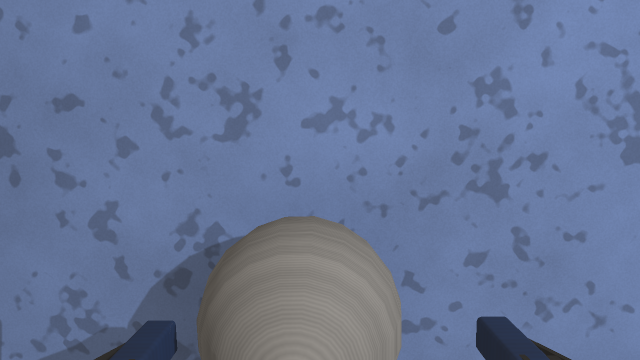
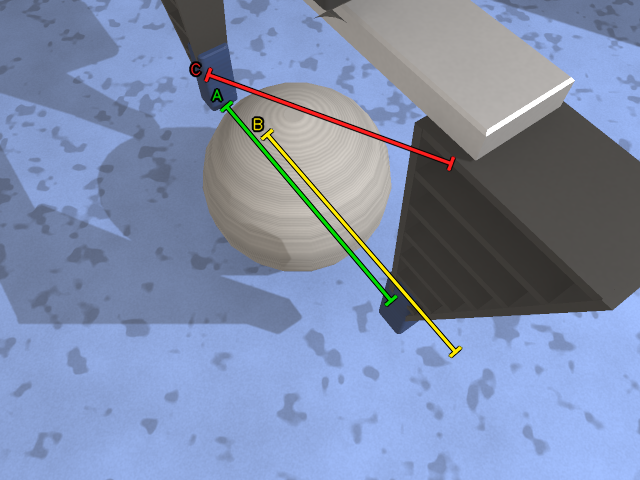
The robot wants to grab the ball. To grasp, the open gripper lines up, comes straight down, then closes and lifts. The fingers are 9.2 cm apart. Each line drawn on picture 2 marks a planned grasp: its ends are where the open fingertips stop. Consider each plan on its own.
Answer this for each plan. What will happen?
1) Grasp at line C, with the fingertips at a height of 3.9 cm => It slips out as the fingers close.
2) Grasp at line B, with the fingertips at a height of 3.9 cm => A finger hits the ball on the way in.
